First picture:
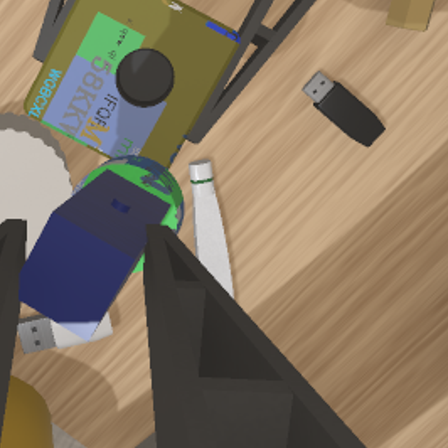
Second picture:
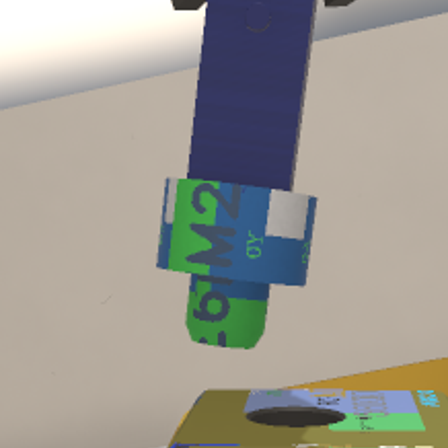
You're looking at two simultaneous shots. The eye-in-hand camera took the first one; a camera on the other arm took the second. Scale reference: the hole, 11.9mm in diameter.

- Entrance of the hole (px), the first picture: [144, 78]
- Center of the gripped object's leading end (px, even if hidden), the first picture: [139, 198]
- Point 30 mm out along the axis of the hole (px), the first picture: [142, 88]
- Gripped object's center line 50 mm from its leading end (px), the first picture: [91, 253]
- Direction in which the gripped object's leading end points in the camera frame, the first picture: [0.27, -0.19, 0.94]
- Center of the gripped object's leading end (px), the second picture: [222, 343]
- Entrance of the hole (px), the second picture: [295, 416]
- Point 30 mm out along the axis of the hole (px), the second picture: [297, 172]
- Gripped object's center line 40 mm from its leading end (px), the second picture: [257, 59]
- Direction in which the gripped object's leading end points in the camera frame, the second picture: [-0.12, 0.97, 0.20]
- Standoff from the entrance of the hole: 5.9 mm
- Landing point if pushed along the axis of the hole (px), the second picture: [223, 383]
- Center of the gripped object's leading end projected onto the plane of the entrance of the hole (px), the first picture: [139, 193]

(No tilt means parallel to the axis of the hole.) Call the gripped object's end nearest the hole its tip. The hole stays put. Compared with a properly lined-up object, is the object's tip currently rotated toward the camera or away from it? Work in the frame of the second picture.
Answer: The tip is rotated 3° toward the camera.

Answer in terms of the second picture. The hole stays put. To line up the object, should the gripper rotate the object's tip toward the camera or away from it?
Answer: Rotate the tip 3° away from the camera.

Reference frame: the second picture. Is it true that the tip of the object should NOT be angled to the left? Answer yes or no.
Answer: yes

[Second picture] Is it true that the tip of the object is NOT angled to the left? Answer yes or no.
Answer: no

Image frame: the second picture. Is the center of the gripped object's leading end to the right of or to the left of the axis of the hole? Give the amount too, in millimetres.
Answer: Left, 9.9 mm

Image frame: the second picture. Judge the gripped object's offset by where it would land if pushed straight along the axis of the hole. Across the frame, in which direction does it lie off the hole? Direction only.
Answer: left

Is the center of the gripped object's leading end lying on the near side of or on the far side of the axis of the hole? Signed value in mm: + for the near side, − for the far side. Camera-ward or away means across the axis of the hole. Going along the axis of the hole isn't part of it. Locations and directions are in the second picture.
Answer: -23.6

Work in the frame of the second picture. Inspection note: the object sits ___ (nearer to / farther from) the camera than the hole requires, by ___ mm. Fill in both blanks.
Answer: Farther from, 23.6 mm
